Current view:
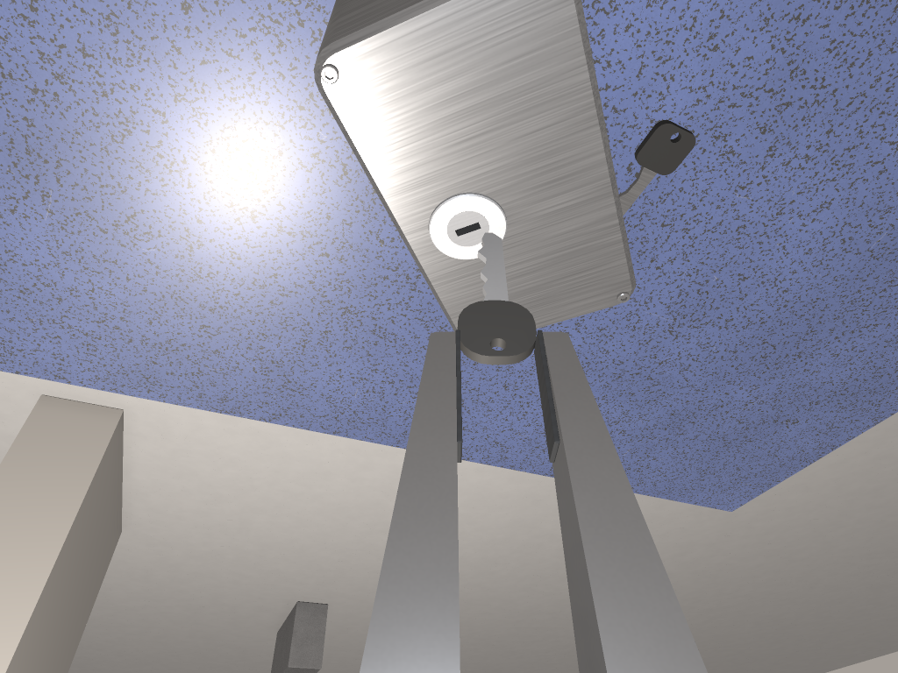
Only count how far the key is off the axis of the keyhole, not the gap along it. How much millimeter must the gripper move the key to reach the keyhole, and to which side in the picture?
6.0 mm to the left

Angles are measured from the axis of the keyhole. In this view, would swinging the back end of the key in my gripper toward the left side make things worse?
Yes

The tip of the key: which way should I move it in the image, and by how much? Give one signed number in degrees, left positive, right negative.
2.4°

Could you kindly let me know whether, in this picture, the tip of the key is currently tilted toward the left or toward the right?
The tip is tilted toward the right.

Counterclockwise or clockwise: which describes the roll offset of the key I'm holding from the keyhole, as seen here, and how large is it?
Clockwise, 21.5°.

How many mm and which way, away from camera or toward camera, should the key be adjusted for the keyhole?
2.3 mm away from the camera.

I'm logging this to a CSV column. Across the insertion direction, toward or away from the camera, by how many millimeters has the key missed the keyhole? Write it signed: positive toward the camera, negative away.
2.3
